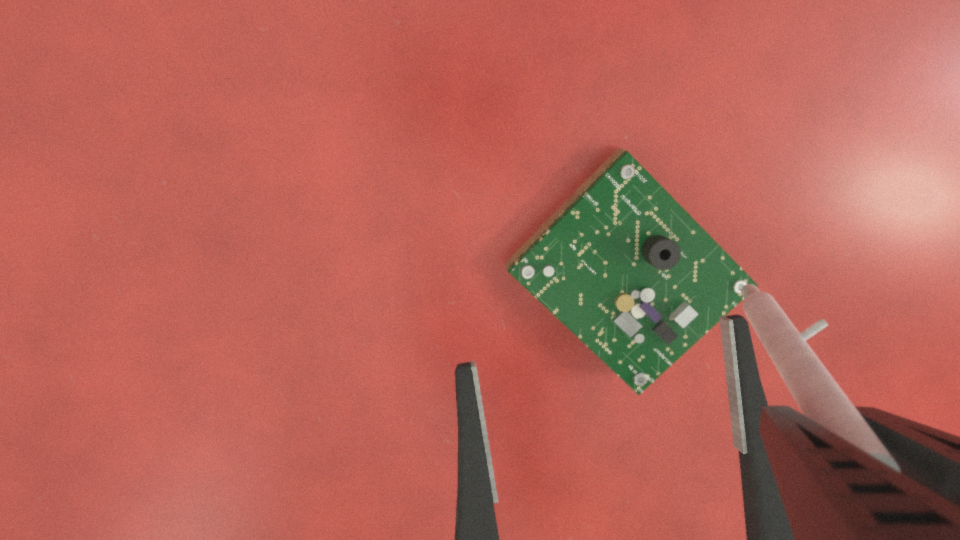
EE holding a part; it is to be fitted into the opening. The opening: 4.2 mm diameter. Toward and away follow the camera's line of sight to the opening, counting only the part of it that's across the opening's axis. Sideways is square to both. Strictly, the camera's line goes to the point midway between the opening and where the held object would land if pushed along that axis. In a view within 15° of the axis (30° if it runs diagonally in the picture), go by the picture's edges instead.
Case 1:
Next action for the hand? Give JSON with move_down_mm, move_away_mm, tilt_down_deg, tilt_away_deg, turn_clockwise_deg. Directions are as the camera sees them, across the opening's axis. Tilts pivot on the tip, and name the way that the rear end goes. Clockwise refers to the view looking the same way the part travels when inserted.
{"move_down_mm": 2.9, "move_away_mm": 1.9, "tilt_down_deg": -11, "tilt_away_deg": 7, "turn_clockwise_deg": 0}
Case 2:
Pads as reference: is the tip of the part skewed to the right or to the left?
right
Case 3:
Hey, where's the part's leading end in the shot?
[749, 291]
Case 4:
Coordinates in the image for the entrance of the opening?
[665, 254]
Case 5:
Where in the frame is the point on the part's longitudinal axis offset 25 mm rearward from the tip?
[776, 332]
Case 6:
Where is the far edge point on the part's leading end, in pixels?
[756, 295]
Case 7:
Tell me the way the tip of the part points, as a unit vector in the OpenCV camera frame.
[0.20, -0.31, 0.93]
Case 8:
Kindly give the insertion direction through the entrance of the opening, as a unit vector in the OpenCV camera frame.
[0.01, -0.20, 0.98]
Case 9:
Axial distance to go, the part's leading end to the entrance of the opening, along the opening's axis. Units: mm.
69 mm
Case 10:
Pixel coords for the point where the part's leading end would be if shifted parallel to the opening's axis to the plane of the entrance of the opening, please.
[665, 245]
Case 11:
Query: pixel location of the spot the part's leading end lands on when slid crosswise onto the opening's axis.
[749, 304]
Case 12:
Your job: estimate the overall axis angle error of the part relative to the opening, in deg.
13.1
